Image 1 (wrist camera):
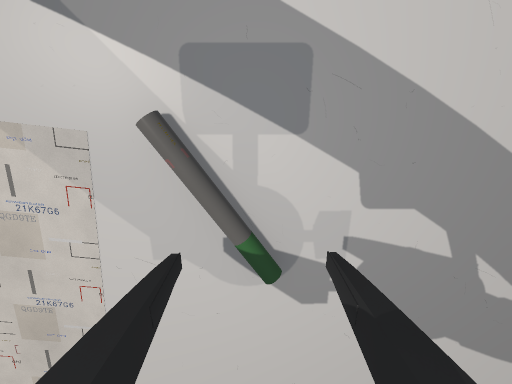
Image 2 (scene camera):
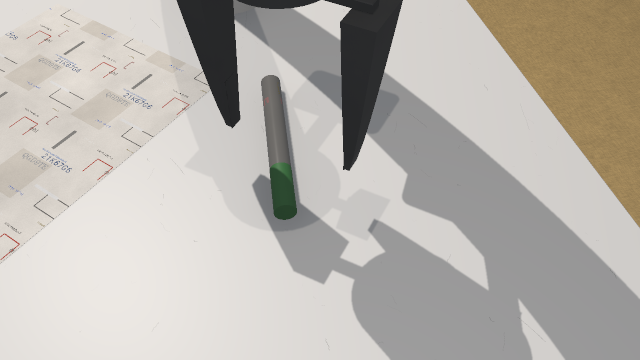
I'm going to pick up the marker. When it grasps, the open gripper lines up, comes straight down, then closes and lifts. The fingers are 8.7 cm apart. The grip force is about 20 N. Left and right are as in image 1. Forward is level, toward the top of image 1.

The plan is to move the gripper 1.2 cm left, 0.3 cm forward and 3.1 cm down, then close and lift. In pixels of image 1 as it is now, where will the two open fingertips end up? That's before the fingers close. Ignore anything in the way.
(177, 232) and (297, 231)

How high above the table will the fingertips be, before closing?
0.6 cm

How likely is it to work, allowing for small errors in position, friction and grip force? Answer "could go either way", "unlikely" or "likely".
likely
